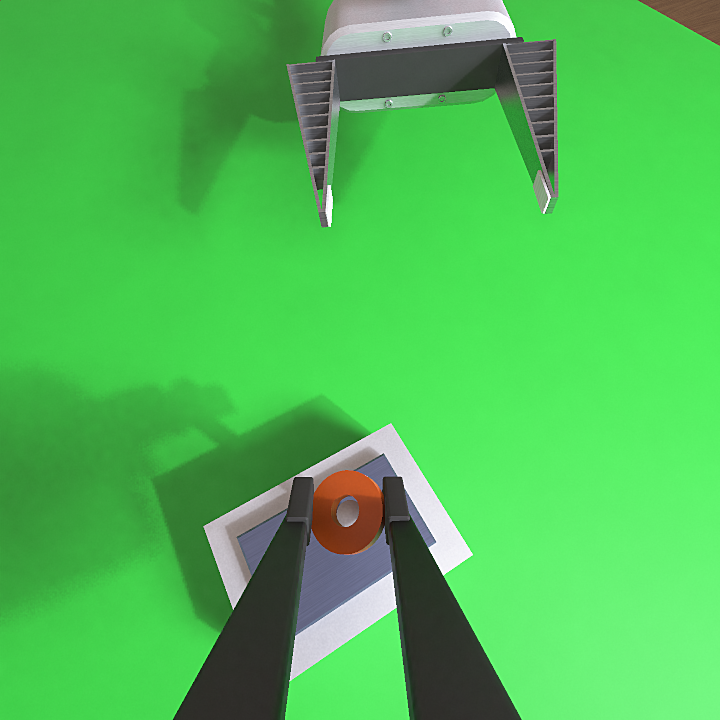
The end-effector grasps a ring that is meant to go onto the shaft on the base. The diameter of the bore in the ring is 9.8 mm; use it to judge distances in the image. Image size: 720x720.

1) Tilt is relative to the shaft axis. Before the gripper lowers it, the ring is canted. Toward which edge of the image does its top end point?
Left
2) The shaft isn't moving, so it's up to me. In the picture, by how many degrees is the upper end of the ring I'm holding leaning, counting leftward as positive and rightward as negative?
22°
